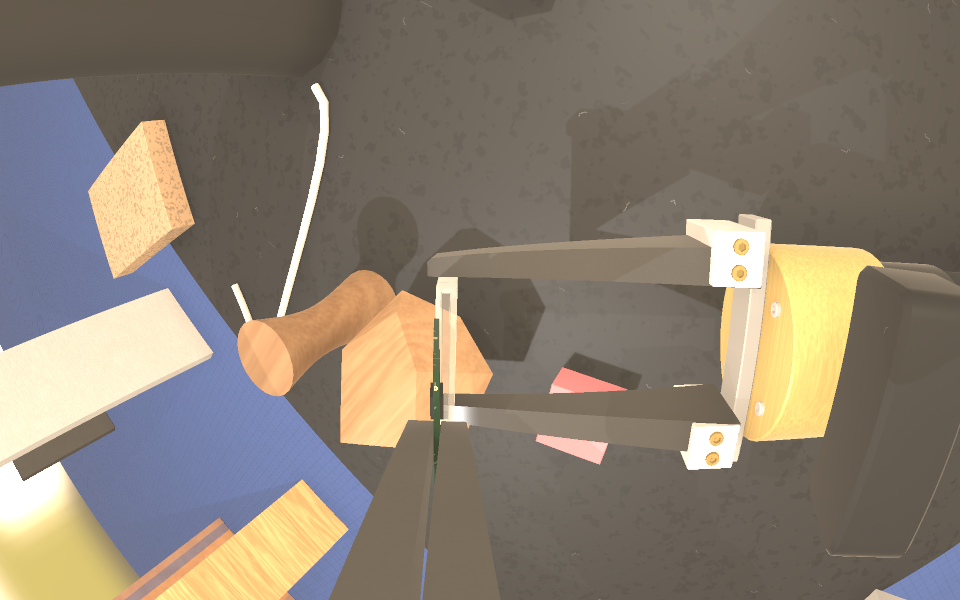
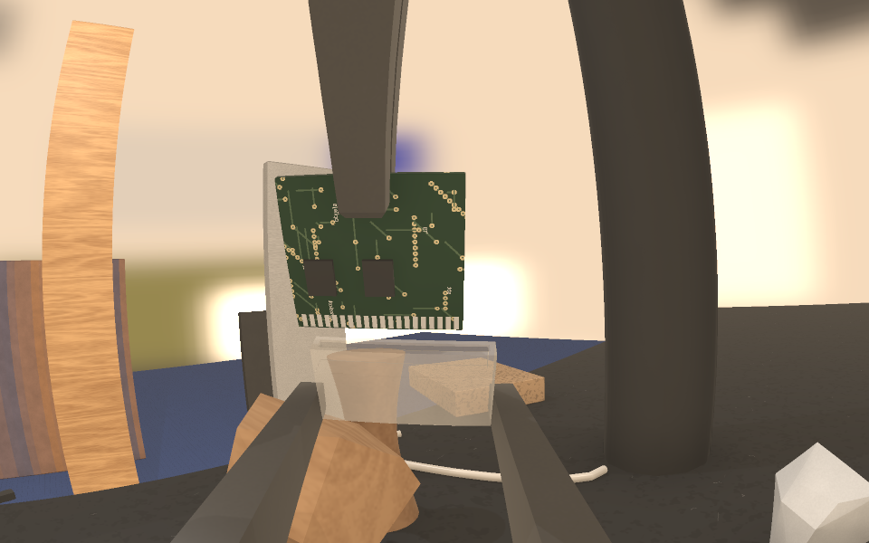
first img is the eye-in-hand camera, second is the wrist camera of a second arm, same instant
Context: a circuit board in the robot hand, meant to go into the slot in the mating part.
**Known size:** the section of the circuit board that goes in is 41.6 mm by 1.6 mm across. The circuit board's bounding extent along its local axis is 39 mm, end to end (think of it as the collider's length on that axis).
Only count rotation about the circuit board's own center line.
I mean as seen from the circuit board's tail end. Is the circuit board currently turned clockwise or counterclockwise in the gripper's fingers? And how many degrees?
counterclockwise, 0.4 degrees
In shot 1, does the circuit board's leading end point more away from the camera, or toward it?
away
